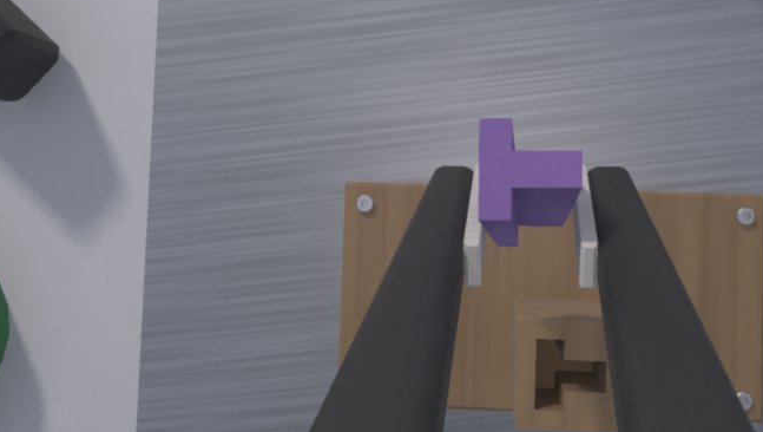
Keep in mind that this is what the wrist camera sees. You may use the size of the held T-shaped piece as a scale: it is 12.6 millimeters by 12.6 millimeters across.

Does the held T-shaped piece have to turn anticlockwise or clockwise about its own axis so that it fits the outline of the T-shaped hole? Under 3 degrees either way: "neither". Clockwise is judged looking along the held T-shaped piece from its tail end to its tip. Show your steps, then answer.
Across its tip, its midline runs from (497, 214) to (562, 214)
Matched to the T-shaped hole, that would run from (497, 213) to (562, 215)
So it's rolled about 1° anticlockwise
Final answer: neither

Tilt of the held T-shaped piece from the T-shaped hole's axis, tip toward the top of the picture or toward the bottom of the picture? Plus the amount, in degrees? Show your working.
Tip at (530, 214)
50 mm back along its center line: (530, 184)
If it were straight, that would be at (548, 220)
The difference has a component of 36.0 px toward the top of the picture
At about 7.22 px/mm, that's 36.0 / 7.22 = 5.0 mm
Its tail end leans asin(5.0 / 50) = 6° that way, so its tip points toward the bottom of the picture
Final answer: 6 degrees down

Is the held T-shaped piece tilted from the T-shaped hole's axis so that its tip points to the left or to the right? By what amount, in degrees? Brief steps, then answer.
Tip at (530, 214)
50 mm back along its center line: (530, 184)
If it were straight, that would be at (548, 220)
The difference has a component of 17.8 px to the left
At about 7.23 px/mm, that's 17.8 / 7.23 = 2.5 mm
Its tail end leans asin(2.5 / 50) = 3° that way, so its tip points to the right
Final answer: 3 degrees right

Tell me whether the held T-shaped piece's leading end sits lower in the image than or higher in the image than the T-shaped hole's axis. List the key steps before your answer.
Tip at (530, 214), T-shaped hole at (570, 375)
Gap along the axis ≈ 9.8 mm
Pushed straight in, it lands at (527, 213)
Its miss has a component of 161.6 px toward the top of the picture
Scale that way ≈ 4.93 px/mm
Offset = 161.6 / 4.93 = 32.8 mm
Final answer: Higher
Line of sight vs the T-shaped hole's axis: 12 degrees
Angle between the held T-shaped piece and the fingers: 31 degrees
